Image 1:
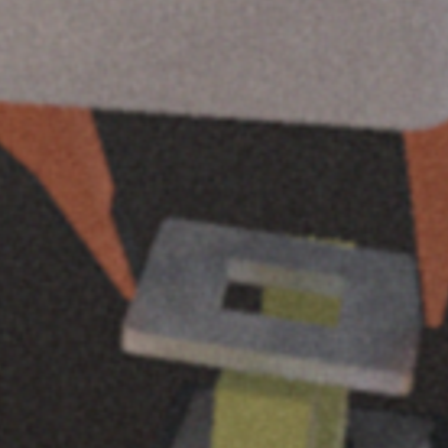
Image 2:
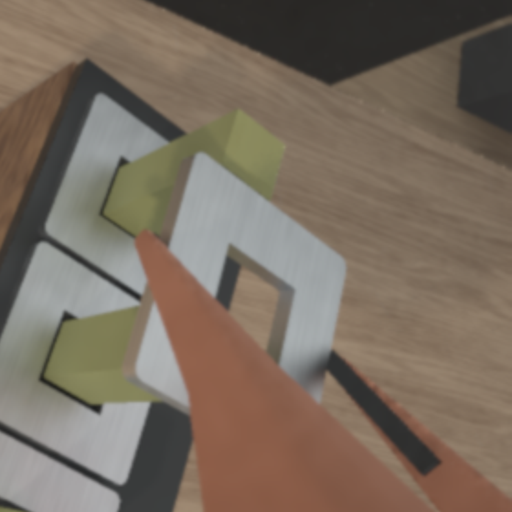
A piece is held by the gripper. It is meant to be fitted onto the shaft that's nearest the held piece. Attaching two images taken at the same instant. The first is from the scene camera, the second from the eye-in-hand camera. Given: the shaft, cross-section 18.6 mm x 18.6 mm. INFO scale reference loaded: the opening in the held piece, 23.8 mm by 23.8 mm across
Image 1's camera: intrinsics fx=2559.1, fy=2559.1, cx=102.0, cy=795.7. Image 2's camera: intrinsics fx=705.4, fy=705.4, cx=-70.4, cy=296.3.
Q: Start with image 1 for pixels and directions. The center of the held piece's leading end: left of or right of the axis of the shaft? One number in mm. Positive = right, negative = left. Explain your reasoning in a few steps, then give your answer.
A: Leading end at (279, 313), shaft at (271, 362)
Gap along the axis ≈ 7.3 mm
Pushed straight on, it lands at (276, 347)
Its miss has a component of 3.5 px right
Scale that way ≈ 5.04 px/mm
Offset = 3.5 / 5.04 = 0.7 mm
=> 0.7
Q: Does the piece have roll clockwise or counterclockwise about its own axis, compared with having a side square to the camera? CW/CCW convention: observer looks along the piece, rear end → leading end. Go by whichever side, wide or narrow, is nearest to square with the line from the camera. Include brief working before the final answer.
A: Across its leading end, its midline runs from (141, 291) to (418, 335)
Square to the camera, that would run from (140, 294) to (419, 332)
So it's rolled about 3° clockwise
=> clockwise
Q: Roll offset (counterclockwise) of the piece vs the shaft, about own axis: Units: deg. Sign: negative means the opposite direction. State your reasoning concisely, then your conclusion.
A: Across its leading end, its midline runs from (141, 291) to (418, 335)
Matched to the shaft, that would run from (143, 288) to (418, 338)
So it's rolled about 3° counterclockwise
=> 3
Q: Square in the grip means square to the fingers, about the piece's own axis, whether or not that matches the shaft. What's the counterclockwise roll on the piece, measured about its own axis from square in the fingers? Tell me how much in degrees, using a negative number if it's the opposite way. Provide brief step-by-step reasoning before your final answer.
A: Across its leading end, its midline runs from (141, 291) to (418, 335)
Square in the fingers, that would run from (143, 287) to (417, 338)
So it's rolled about 3° counterclockwise
=> 3
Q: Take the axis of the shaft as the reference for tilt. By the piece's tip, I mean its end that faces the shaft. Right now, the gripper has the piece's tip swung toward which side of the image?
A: Left
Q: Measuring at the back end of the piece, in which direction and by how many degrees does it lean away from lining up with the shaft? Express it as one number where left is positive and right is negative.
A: -3°
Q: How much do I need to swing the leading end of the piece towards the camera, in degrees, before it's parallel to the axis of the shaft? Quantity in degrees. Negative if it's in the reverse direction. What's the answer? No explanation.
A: 1
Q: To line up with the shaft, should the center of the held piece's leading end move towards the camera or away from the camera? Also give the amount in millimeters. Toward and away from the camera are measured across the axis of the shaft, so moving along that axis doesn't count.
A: towards, 7.5 mm
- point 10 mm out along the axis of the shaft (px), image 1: (275, 315)
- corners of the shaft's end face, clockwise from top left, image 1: (241, 343), (313, 352), (302, 382), (229, 373)
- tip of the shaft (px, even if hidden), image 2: (205, 346)
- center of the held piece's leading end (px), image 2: (236, 314)
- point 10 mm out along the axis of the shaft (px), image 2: (239, 342)
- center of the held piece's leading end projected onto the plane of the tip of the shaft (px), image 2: (212, 318)
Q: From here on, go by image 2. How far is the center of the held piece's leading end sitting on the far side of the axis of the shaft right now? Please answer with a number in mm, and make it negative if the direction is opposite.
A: 4.0
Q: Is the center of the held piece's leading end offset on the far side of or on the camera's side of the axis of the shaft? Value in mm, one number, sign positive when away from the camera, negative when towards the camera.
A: 4.0
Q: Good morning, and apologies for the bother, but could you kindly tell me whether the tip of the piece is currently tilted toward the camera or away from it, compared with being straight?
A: Toward
